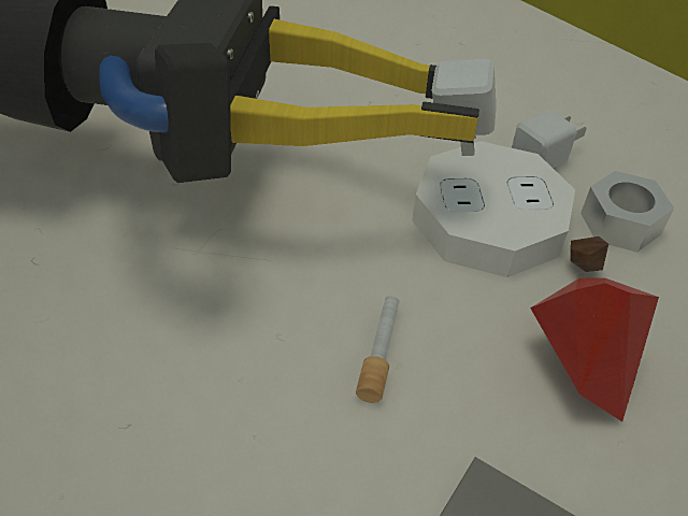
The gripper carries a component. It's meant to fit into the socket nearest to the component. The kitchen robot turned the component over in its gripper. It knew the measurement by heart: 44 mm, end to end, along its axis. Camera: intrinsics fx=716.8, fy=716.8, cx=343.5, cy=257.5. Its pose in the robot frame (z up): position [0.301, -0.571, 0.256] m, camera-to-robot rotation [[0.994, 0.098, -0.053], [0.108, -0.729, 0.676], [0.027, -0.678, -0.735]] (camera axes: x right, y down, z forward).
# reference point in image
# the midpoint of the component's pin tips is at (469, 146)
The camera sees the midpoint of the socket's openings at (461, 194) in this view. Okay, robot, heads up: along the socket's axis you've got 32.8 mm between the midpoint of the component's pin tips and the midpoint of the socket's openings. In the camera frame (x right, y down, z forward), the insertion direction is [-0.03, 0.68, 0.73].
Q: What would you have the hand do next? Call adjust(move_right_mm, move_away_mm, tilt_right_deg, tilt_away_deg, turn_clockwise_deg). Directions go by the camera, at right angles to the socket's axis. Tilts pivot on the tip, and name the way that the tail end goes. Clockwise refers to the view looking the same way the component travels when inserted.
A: adjust(1.1, 0.4, 12, 5, -15)
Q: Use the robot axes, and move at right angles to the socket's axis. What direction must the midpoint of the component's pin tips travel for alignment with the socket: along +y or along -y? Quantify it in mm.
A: 0.2 mm +y
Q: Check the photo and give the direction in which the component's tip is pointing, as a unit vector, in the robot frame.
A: [0.22, 0.05, -0.97]
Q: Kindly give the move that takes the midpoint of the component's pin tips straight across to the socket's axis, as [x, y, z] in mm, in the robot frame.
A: [1.1, 0.2, 0.0]
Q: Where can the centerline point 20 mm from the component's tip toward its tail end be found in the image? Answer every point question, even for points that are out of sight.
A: (466, 115)
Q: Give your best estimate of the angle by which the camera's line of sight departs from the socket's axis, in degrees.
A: 49
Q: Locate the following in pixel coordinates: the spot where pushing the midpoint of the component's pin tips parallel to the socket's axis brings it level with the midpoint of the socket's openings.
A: (459, 194)
